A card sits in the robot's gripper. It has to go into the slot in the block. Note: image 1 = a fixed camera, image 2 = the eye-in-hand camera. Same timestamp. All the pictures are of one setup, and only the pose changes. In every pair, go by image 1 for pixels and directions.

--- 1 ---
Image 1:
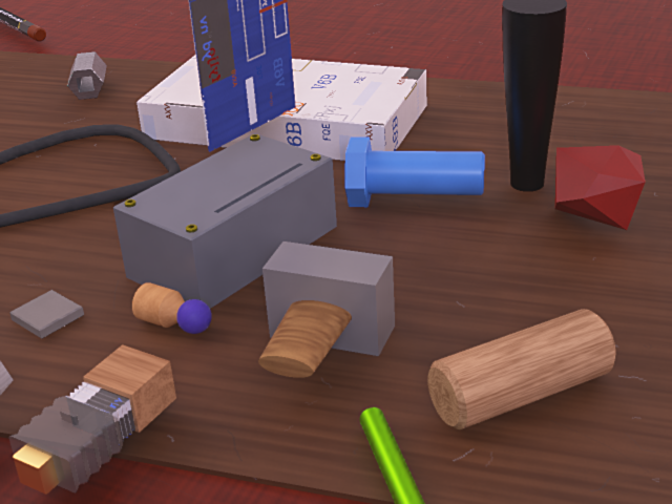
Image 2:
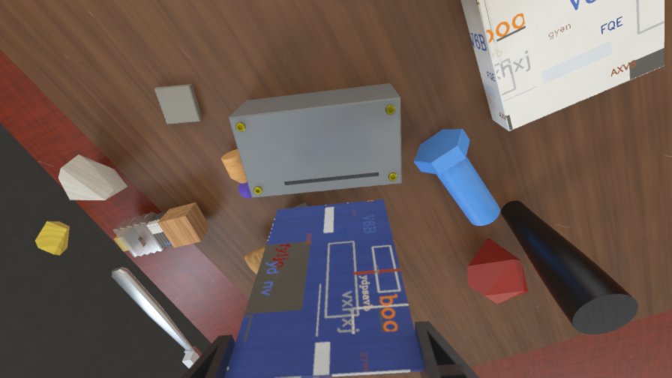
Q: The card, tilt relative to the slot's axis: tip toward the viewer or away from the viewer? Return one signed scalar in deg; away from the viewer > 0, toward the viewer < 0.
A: 0.0
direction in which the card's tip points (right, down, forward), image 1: [0.06, 0.85, 0.52]
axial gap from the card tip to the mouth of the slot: 28.5 mm

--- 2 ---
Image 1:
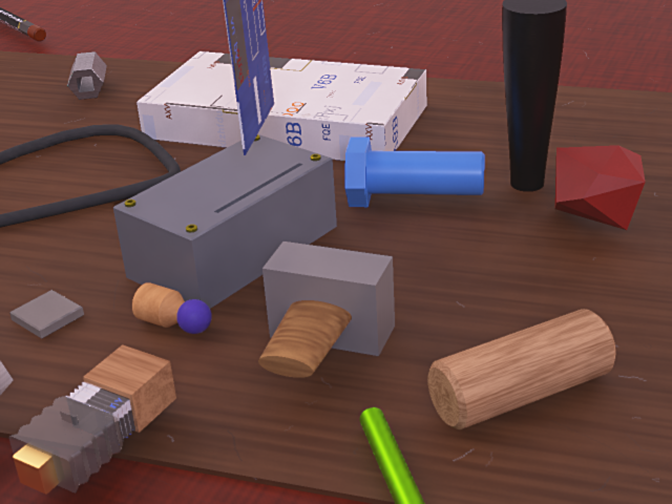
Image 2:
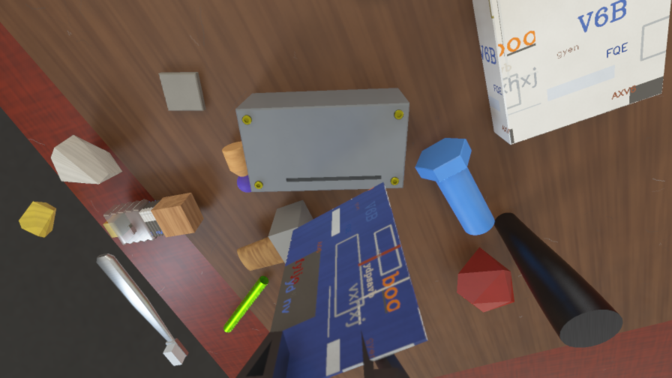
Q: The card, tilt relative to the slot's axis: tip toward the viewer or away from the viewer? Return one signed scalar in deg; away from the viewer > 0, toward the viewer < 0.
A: -1.2
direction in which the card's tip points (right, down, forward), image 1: [0.08, 0.86, 0.50]
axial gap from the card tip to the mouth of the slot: 28.3 mm

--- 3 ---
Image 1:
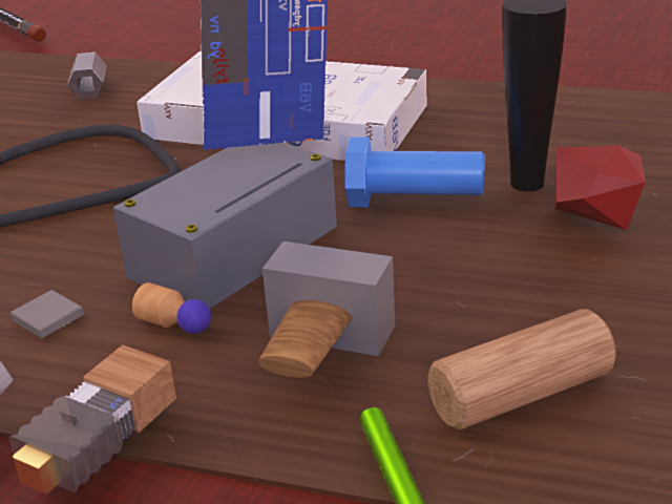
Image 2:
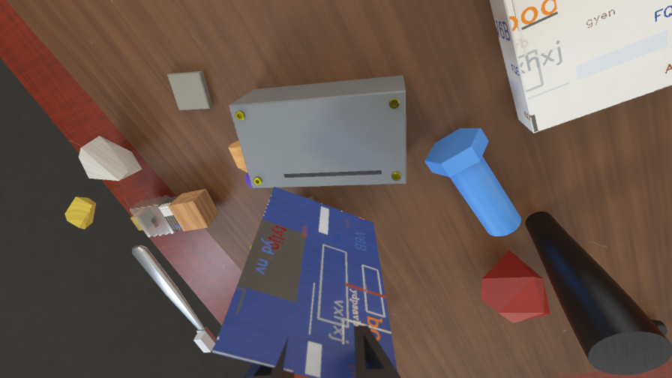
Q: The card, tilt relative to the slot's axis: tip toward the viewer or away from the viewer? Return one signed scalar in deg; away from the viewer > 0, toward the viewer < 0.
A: -5.7
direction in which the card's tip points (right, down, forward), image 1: [-0.03, 0.91, 0.42]
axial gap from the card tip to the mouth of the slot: 22.9 mm

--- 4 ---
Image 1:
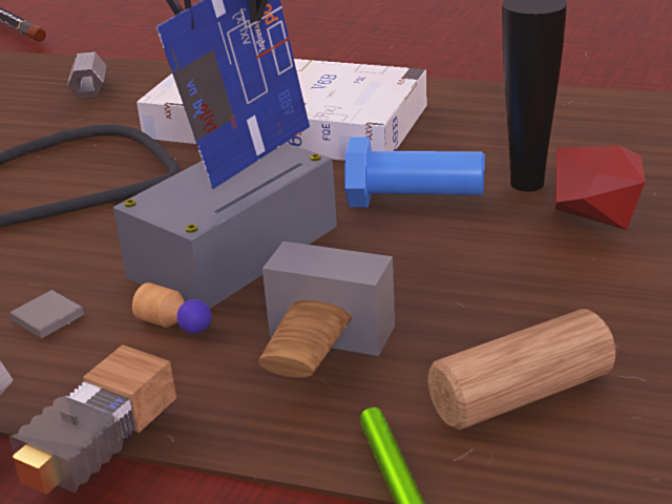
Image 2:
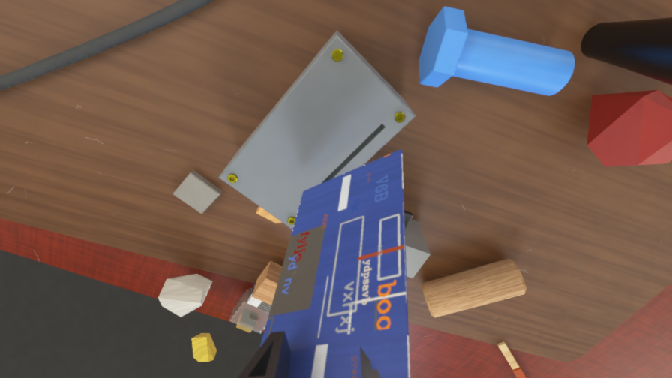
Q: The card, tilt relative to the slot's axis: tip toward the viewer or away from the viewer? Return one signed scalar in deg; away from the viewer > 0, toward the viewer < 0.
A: 15.3
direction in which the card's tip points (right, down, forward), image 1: [0.16, 0.67, 0.73]
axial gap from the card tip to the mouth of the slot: 13.4 mm
